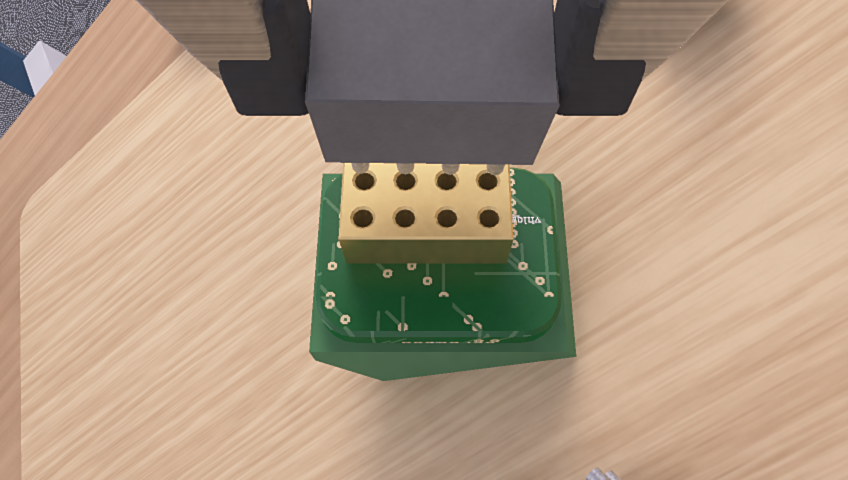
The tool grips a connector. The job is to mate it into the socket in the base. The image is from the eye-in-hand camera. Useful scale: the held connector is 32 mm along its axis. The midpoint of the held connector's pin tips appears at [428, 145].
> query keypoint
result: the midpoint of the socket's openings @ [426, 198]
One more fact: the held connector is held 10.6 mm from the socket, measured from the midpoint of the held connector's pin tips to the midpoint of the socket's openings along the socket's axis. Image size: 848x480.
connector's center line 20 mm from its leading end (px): [430, 90]
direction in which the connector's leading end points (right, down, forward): [-0.03, 0.27, 0.96]
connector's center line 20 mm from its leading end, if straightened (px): [427, 75]
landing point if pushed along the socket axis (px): [428, 174]
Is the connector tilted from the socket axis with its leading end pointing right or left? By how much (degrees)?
1.4° left
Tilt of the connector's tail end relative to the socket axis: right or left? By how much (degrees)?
1.4° right
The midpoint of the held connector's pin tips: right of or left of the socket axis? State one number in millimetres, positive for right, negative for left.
1
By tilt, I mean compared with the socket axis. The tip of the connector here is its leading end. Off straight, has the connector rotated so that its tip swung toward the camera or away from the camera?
Away from the camera
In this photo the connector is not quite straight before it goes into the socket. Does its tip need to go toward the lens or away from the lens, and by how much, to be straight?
Toward the lens, 7.6°
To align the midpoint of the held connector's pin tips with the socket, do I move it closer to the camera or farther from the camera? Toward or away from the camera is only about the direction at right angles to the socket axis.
closer
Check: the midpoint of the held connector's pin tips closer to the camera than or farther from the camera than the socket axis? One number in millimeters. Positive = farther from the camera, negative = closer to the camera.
5
